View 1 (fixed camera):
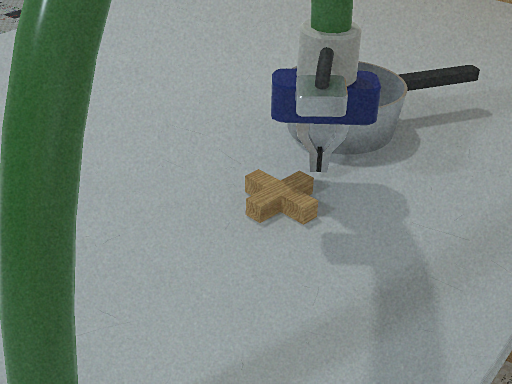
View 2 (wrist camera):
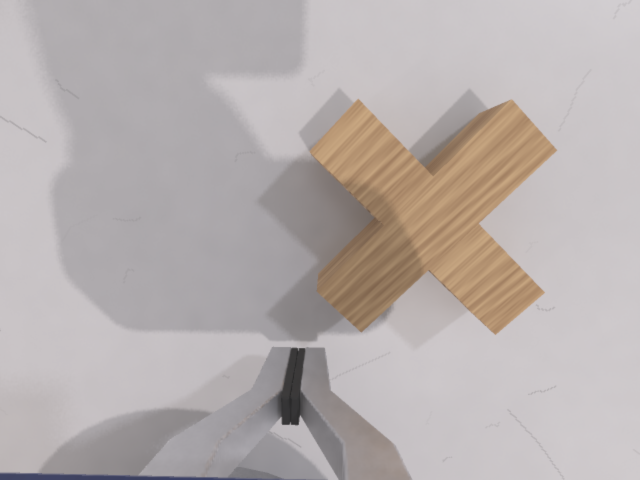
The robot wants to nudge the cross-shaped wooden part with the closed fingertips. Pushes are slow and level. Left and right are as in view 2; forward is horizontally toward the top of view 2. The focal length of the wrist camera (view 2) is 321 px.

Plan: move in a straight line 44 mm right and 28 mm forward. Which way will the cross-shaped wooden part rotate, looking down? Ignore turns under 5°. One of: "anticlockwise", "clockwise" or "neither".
anticlockwise
